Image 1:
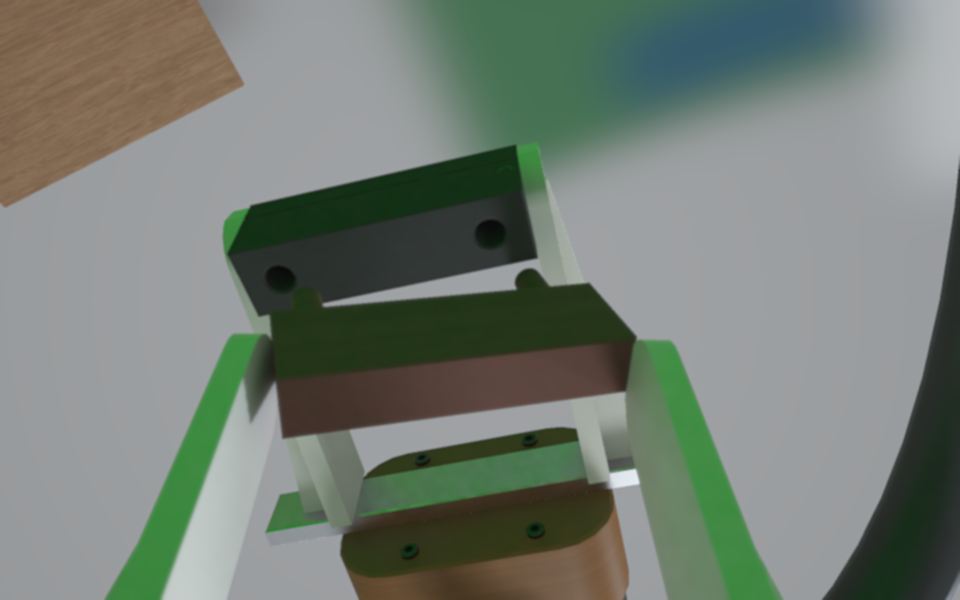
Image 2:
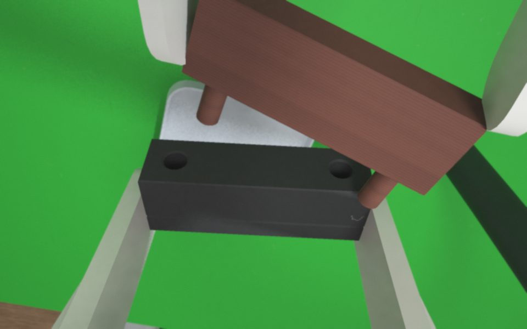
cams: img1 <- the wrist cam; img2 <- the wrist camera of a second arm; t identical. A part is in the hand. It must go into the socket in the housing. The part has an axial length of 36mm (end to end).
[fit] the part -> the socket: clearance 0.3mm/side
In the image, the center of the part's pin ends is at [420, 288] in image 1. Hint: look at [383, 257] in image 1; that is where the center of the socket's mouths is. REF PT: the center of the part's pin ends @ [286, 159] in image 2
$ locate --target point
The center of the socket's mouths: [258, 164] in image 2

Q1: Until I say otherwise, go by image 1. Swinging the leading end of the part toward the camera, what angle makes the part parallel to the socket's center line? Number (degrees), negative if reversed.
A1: 7

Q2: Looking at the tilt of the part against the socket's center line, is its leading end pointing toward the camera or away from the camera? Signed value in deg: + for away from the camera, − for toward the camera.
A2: 7

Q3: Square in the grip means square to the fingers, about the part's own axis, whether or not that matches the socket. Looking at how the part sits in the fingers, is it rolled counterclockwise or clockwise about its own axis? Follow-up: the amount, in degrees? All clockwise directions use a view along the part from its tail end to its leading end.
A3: Clockwise, 2°

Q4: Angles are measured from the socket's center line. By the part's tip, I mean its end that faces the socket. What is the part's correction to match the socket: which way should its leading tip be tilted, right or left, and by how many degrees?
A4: Right, 15 degrees

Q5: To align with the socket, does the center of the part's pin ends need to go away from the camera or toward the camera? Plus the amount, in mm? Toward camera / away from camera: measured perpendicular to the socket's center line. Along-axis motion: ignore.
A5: Toward, 1.8 mm

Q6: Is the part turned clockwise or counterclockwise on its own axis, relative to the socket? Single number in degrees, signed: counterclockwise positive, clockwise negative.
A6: -18

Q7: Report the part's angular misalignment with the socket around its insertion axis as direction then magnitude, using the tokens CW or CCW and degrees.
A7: CW 18
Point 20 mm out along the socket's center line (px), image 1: [374, 310]
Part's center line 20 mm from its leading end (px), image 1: [444, 337]
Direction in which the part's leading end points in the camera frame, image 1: [-0.29, -0.48, 0.83]
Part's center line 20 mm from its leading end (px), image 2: [317, 103]
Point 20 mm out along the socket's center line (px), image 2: [261, 109]
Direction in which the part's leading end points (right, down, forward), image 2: [-0.33, 0.66, 0.67]
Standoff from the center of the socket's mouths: 7.5 mm
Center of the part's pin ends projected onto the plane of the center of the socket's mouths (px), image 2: [284, 178]
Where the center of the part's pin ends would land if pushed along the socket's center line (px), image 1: [422, 269]
